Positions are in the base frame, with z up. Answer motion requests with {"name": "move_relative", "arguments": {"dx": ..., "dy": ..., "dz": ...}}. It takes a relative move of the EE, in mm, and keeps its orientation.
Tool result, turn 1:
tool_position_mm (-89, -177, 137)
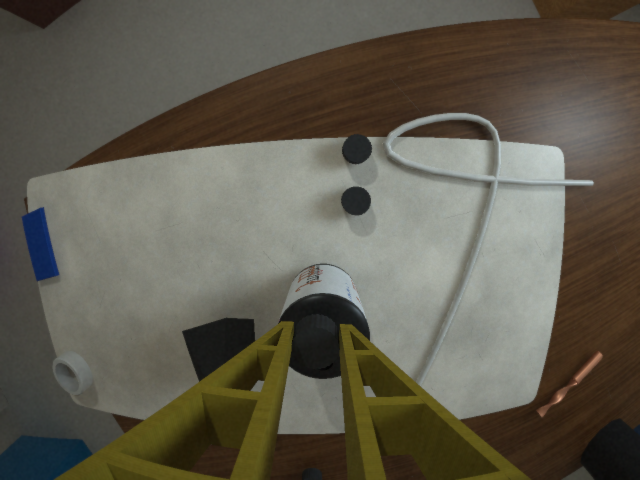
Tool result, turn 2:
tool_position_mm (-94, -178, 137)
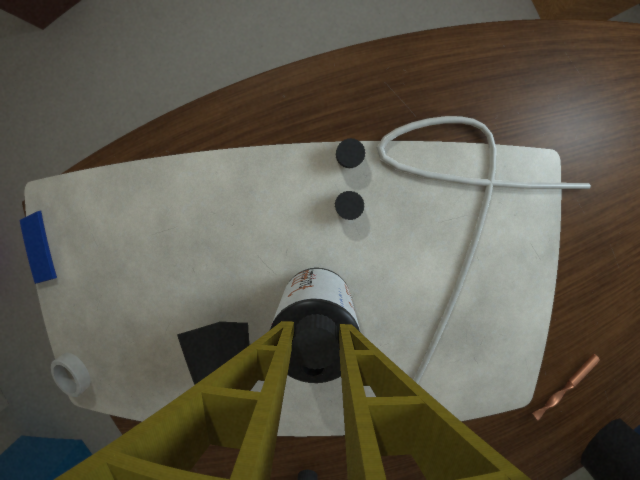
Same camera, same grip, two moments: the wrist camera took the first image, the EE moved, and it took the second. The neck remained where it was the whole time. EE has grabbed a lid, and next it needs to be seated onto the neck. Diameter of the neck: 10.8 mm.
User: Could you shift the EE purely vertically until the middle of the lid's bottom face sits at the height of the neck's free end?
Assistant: {"name": "move_relative", "arguments": {"dx": 0, "dy": 0, "dz": -2}}
